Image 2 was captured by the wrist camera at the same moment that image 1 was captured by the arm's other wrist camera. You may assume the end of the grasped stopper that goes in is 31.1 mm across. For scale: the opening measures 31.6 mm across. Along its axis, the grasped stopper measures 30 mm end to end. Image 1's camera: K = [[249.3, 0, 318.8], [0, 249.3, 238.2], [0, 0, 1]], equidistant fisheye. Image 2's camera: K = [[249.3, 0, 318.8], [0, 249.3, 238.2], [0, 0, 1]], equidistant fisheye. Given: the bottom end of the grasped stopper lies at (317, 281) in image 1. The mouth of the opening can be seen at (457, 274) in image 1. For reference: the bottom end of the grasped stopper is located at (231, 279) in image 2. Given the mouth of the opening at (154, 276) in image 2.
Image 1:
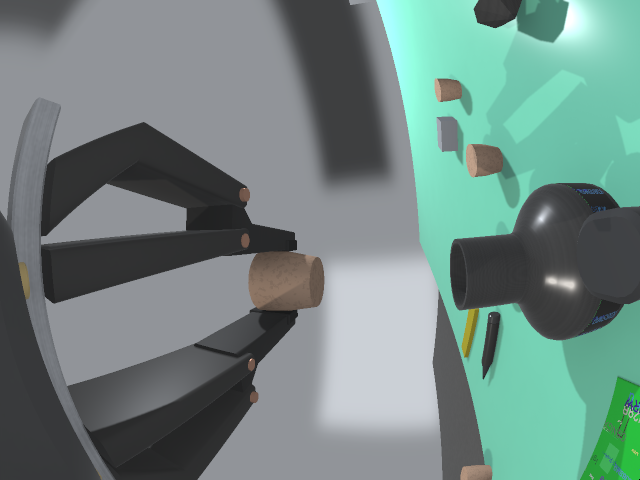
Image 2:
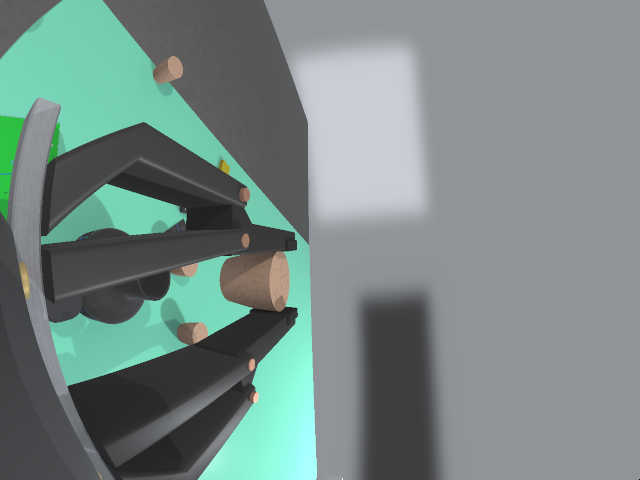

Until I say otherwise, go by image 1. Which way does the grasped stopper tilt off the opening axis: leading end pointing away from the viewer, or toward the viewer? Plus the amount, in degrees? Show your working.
If it were straight, the grasped stopper would be seen about 108° from end-on
It's seen about 107° from end-on
Its back end leans 108 - 107 = 1° toward the viewer, so its leading end points away from the viewer
Answer: 1 degree away
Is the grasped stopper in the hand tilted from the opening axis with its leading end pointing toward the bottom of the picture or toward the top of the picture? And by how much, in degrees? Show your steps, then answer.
Leading end at (317, 281)
30 mm back along its center line: (265, 280)
If it were straight, that would be at (265, 282)
The difference has a component of 2.7 px toward the top of the picture
At about 1.82 px/mm, that's 2.7 / 1.82 = 1.5 mm
Its back end leans asin(1.5 / 30) = 3° that way, so its leading end points toward the bottom of the picture
Answer: 3 degrees down
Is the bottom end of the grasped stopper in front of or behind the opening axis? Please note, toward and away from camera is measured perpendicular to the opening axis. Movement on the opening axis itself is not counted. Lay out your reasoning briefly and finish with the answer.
Image 1: leading end at (317, 281), opening at (457, 274)
Image 2: leading end at (231, 279), opening at (154, 276)
Let g be the gap along the axis, d the offset away from image 1's camera, and s the offset downward in image 1
s ≈ -0.8 mm
In image 1 it looks 66.9 mm out along the axis: 0.97 g + 0.25 d = 66.9
In image 2 it looks 44.0 mm out along the axis: 0.67 g + 0.71 d - 0.21 s = 44.0
Solving: g = 70.1 mm, d = -4.4 mm
Answer: In front
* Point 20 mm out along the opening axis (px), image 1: (418, 278)
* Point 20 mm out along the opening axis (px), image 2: (173, 276)
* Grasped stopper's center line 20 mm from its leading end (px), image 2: (262, 280)
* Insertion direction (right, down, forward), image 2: [-0.98, 0.08, 0.17]
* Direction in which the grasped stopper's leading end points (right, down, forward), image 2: [-0.98, 0.03, 0.17]
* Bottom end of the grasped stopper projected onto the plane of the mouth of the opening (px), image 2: (151, 279)
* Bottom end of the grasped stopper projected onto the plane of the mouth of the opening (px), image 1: (459, 272)
